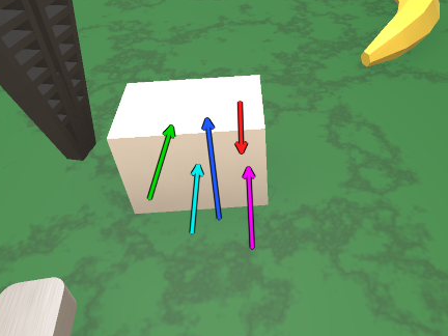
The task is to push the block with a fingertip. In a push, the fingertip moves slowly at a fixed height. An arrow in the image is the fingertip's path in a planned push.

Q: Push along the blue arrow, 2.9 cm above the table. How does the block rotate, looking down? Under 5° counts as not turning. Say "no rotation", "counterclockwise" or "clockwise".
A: counterclockwise
